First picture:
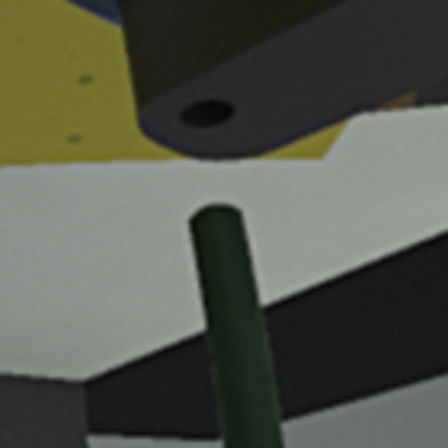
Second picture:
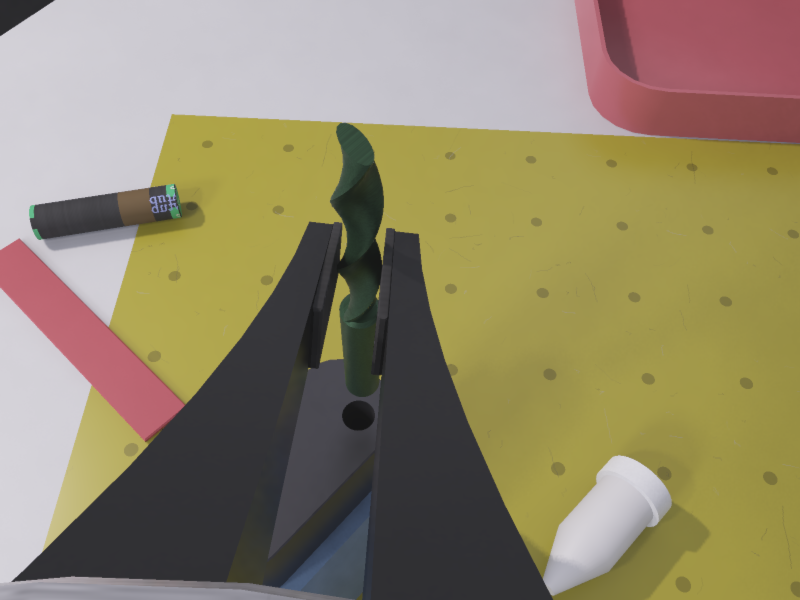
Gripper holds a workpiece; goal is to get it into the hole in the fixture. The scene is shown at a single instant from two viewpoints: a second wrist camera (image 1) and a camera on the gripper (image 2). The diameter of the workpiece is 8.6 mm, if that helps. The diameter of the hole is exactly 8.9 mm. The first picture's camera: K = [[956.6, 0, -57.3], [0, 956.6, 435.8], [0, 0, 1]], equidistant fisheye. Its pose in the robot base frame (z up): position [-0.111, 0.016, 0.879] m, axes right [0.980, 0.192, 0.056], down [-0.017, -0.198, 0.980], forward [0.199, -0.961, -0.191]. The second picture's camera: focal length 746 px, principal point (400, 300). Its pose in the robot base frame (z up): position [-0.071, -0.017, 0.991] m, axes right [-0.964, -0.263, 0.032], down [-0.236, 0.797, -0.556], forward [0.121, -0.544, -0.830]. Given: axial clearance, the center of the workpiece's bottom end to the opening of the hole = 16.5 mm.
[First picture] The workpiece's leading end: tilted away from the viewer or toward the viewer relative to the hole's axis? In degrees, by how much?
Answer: Away, 7°
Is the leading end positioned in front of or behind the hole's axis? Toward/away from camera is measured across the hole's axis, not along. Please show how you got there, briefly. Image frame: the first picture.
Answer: The first picture: leading end at (214, 214), hole at (207, 114)
The second picture: leading end at (362, 382), hole at (358, 415)
Let g be the gap along the axis, d the offset away from the first picture's camera, and s the offset to the right in the first picture
s ≈ -1.5 mm
In the first picture it looks 15.0 mm out along the axis: 0.88 g + 0.48 d = 15.0
In the second picture it looks 8.2 mm out along the axis: 0.42 g + 0.89 d - 0.18 s = 8.2
Solving: g = 16.4 mm, d = 1.2 mm
So: Behind
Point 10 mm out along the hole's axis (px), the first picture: (217, 171)
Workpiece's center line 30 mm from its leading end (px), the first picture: (247, 402)
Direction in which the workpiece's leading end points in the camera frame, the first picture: [-0.04, -0.95, 0.31]
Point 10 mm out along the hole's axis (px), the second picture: (357, 398)
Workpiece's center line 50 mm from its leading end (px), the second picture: (359, 290)
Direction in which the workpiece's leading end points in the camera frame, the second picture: [-0.03, 0.45, 0.89]
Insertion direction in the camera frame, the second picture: [-0.03, 0.56, 0.83]
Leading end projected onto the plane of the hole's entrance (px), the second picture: (363, 410)
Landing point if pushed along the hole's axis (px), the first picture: (198, 118)
